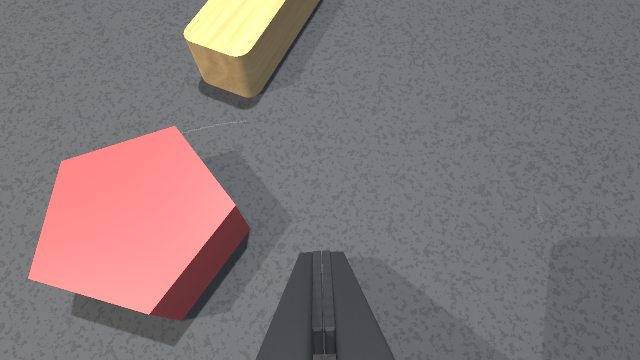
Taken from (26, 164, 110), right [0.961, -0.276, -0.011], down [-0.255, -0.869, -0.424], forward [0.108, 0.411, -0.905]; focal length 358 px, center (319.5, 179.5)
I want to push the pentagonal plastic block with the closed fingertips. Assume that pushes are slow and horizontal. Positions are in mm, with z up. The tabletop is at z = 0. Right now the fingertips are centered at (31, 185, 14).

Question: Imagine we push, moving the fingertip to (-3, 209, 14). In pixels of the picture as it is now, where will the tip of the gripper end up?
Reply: (184, 213)

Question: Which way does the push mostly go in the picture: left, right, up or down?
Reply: left

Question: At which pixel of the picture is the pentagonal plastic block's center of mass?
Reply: (148, 223)

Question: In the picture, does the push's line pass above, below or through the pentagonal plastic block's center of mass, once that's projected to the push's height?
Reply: Above it

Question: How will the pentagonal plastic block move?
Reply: It slides, and turns counterclockwise by about 10° (seen from above).
